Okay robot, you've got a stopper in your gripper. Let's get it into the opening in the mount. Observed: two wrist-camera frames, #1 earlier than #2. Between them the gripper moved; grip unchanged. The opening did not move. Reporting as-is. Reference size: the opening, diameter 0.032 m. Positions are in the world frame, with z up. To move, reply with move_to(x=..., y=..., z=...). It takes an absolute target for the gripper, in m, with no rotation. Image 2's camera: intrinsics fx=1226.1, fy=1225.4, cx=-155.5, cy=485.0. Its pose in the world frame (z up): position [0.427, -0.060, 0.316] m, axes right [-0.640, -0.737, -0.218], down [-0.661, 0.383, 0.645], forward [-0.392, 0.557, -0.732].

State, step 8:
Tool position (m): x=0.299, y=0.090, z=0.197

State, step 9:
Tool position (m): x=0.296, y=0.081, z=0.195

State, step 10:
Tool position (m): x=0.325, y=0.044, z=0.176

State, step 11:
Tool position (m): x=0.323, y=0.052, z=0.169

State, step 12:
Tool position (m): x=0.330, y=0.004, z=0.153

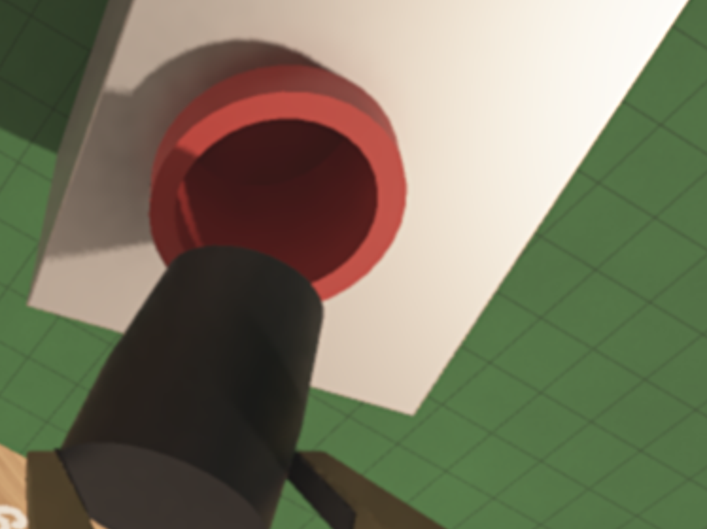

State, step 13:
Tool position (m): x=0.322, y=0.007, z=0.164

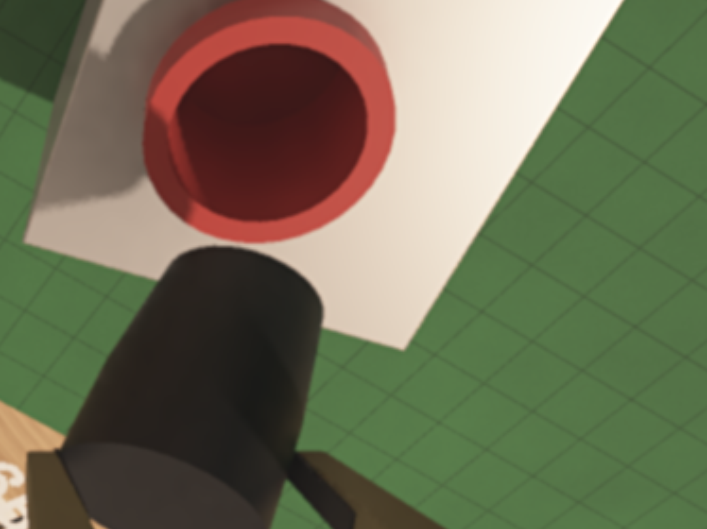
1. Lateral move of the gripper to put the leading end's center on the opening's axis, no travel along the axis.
move_to(x=0.334, y=-0.004, z=0.164)
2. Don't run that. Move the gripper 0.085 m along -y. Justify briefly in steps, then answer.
Now at x=0.322, y=0.007, z=0.164
Move by x=0.000, y=-0.085, z=0.000
x: 0.322 + 0.000 = 0.322
y: 0.007 - 0.085 = -0.078
z: 0.164 + 0.000 = 0.164
Answer: move_to(x=0.322, y=-0.078, z=0.164)
